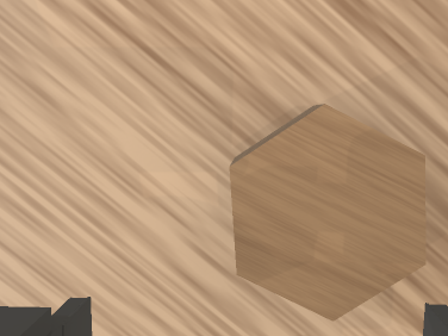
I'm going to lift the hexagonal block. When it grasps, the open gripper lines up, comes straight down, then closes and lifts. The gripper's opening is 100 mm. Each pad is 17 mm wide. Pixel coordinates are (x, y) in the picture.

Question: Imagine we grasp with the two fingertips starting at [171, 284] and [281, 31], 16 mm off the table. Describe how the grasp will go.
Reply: It slips out as the fingers close.
